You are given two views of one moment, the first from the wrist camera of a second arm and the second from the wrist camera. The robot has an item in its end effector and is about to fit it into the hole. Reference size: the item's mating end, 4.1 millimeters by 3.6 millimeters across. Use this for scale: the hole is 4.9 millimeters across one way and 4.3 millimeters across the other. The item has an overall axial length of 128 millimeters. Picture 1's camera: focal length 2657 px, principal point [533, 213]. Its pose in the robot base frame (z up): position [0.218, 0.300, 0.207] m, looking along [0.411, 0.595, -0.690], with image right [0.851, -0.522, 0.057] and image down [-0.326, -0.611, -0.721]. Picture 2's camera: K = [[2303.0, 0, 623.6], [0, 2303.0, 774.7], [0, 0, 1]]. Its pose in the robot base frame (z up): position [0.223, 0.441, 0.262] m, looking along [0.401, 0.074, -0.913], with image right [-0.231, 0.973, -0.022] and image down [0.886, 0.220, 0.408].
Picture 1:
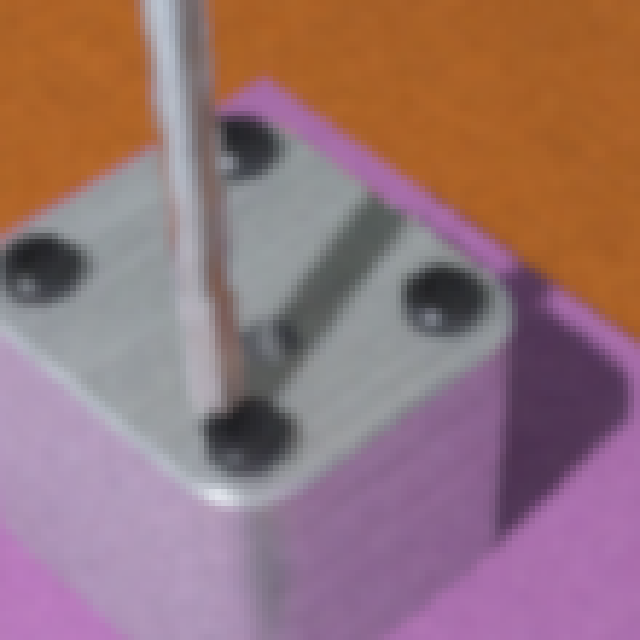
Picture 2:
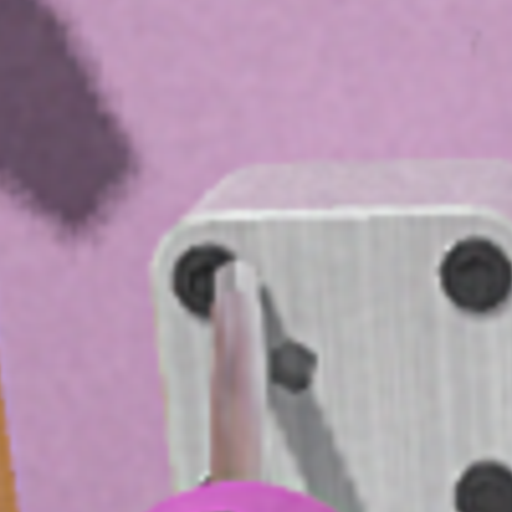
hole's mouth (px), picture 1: [268, 340]
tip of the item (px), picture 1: [218, 397]
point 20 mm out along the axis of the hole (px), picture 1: [265, 138]
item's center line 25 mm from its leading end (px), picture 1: [183, 93]
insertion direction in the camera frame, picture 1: [-0.06, 0.72, 0.69]
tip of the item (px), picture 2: [236, 281]
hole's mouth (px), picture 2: [293, 366]
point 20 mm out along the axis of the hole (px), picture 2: [254, 428]
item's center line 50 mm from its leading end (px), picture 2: [241, 488]
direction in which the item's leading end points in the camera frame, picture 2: [-0.15, -0.46, 0.88]
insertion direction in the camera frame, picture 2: [0.02, -0.41, 0.91]
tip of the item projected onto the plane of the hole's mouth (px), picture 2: [242, 274]
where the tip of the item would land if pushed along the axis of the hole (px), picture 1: [219, 424]

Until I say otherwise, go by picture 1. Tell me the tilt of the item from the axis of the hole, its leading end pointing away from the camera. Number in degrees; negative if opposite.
-10

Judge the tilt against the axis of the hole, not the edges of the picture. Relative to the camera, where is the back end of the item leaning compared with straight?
Away from the camera

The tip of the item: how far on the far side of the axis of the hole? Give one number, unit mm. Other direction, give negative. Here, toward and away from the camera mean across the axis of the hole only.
-8

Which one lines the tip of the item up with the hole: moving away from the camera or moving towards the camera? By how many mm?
away, 8 mm

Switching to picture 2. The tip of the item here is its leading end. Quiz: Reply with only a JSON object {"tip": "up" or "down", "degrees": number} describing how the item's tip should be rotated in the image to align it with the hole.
{"tip": "down", "degrees": 4}

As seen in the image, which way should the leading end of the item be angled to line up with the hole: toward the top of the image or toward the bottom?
bottom
